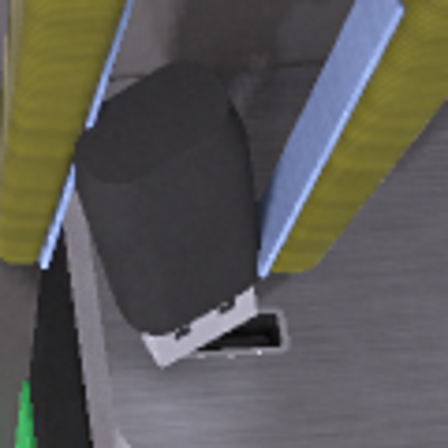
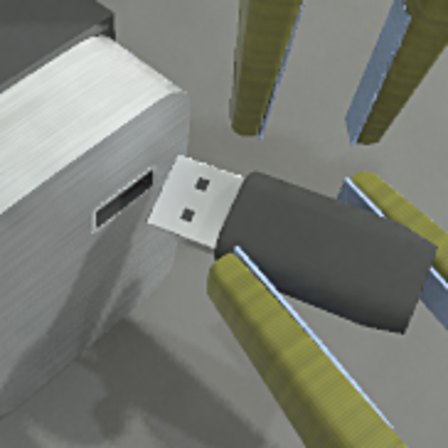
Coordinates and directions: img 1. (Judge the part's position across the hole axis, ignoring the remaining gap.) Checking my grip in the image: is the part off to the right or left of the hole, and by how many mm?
Left, 3 mm
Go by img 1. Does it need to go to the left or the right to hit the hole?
right
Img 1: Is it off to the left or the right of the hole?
left
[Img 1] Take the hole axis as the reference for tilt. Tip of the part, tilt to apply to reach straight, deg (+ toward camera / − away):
14°
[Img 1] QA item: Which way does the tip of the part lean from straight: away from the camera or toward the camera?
The tip leans 14° away from the camera.
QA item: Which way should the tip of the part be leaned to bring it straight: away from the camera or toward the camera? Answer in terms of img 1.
The tip should be leaned 14° toward the camera.
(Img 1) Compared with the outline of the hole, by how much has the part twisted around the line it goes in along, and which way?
Anticlockwise, 21°.
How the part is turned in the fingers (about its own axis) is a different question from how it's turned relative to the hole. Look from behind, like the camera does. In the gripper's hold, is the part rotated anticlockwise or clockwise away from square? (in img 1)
It's rotated anticlockwise by 24 degrees.
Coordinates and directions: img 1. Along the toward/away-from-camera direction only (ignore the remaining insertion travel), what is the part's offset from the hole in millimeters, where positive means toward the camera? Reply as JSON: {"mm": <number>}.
{"mm": 4}
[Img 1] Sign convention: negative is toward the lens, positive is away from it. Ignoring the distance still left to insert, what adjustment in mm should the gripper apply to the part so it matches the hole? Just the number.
4
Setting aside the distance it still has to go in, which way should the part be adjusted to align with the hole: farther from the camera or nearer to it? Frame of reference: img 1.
Farther
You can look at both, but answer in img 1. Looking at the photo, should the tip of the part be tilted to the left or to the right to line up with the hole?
To the left.
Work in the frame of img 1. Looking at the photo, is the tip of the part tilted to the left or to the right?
To the right.
